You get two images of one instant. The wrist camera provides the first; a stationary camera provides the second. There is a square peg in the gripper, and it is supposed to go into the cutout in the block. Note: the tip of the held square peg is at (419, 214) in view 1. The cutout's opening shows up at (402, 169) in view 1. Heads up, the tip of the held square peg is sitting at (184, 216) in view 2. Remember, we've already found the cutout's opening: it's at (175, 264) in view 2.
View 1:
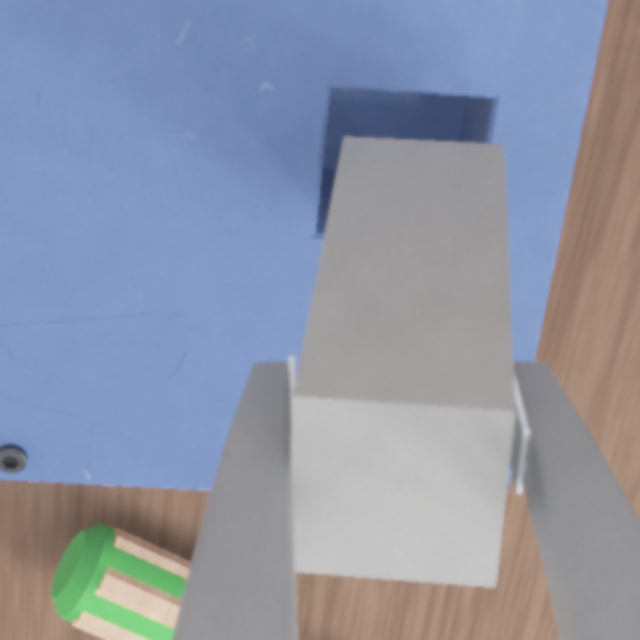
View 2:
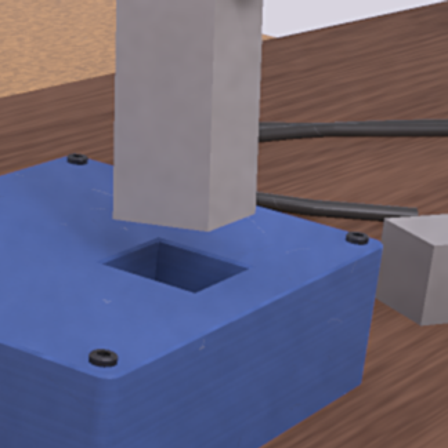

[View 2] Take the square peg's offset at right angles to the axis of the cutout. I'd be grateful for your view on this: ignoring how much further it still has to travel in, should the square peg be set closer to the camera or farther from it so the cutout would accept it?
farther

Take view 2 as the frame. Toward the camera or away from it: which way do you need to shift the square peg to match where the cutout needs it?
Away

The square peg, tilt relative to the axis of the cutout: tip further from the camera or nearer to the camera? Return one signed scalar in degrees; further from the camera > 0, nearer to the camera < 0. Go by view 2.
-6

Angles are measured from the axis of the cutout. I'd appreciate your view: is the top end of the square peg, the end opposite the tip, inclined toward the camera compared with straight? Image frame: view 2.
No

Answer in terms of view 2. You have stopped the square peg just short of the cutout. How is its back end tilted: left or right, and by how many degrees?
Left, 5°

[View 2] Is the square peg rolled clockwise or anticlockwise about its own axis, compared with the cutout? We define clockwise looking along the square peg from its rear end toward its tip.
anticlockwise

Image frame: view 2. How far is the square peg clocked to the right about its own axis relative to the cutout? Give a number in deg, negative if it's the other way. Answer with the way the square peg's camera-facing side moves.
4

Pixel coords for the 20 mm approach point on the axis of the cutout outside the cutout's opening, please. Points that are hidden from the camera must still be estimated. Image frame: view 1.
(413, 232)

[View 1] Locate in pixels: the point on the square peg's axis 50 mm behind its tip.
(405, 392)

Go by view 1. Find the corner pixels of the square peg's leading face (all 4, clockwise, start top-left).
(343, 136), (504, 144), (491, 288), (338, 279)

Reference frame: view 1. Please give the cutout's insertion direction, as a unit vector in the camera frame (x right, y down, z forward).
[0.00, -0.58, 0.82]

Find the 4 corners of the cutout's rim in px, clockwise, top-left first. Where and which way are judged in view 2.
(99, 262), (159, 238), (250, 266), (194, 291)

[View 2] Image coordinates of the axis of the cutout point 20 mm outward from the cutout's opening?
(186, 175)

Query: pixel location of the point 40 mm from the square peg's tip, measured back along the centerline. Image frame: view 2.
(189, 26)

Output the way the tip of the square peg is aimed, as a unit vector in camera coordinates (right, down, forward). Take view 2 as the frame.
[-0.02, 0.96, 0.26]

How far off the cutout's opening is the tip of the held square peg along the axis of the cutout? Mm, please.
11.6 mm

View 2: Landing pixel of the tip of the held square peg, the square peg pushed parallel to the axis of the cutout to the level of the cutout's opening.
(179, 267)

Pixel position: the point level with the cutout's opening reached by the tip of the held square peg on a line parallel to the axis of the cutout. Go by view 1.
(412, 178)

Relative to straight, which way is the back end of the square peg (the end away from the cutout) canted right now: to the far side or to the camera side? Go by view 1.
Camera side

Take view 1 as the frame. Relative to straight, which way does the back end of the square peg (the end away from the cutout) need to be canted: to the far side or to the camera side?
Far side
